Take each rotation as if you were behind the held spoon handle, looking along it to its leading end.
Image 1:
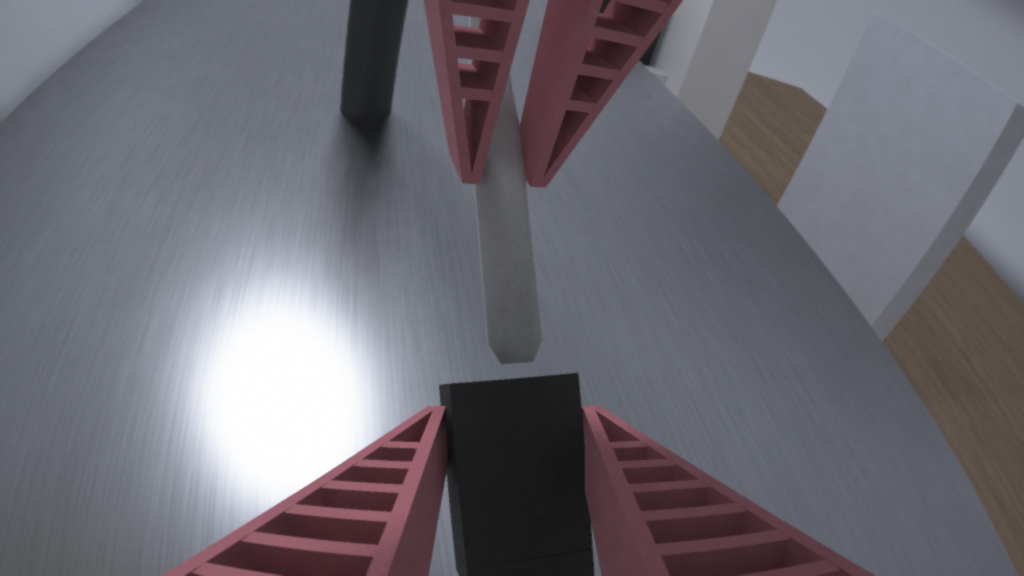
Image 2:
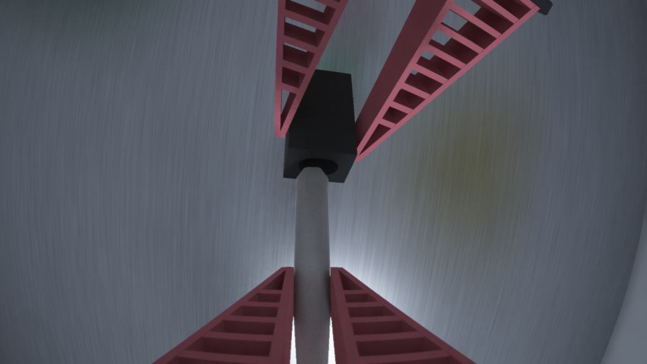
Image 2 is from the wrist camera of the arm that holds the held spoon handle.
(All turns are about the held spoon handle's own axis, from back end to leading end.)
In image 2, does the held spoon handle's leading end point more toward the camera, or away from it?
Away
